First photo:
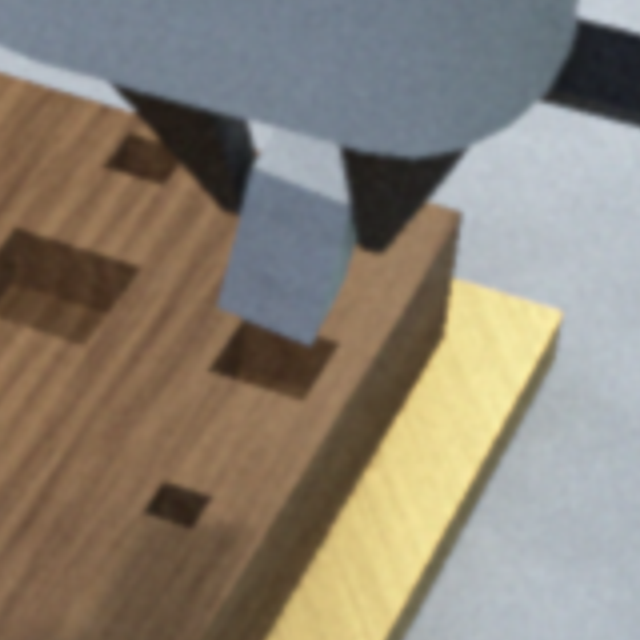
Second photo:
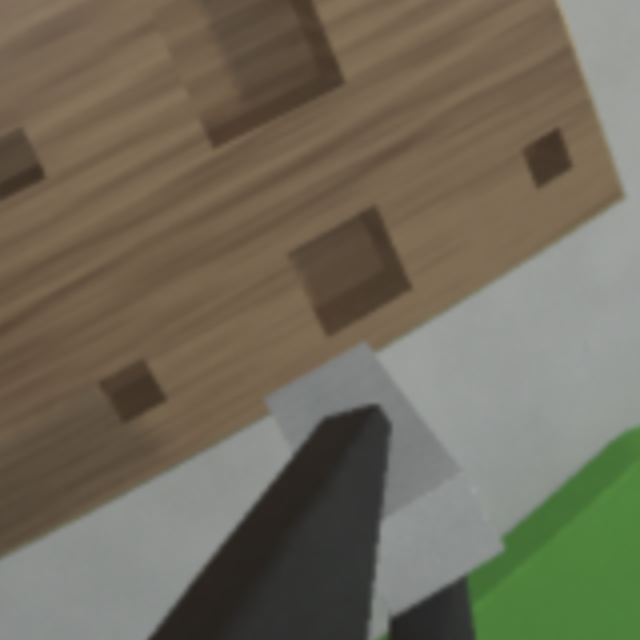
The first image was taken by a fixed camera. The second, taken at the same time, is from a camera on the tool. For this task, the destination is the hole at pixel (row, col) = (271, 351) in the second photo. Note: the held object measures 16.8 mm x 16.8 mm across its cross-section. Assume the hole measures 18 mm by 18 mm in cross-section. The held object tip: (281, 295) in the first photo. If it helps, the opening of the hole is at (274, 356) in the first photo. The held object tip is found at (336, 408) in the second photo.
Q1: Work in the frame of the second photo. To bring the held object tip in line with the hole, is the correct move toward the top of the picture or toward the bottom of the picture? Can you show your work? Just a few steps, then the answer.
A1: Tip at (336, 408), hole at (351, 271)
Gap along the axis ≈ 27.7 mm
Pushed straight in, it lands at (280, 344)
Its miss has a component of 62.3 px toward the bottom of the picture
Scale that way ≈ 5.4 px/mm
Offset = 62.3 / 5.4 = 11.5 mm
Answer: Up
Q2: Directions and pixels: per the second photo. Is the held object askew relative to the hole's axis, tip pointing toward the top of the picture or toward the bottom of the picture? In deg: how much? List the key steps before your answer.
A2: Tip at (336, 408)
30 mm back along its center line: (419, 535)
If it were straight, that would be at (424, 502)
The difference has a component of 32.9 px toward the bottom of the picture
At about 6.64 px/mm, that's 32.9 / 6.64 = 5.0 mm
Its back end leans asin(5.0 / 30) = 10° that way, so its tip points toward the top of the picture
Answer: 10° up
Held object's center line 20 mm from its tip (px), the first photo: (304, 210)
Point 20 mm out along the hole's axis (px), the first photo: (284, 266)
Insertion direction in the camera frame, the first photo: [-0.10, 0.81, 0.58]
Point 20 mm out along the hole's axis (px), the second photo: (397, 307)
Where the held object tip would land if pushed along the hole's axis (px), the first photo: (267, 422)
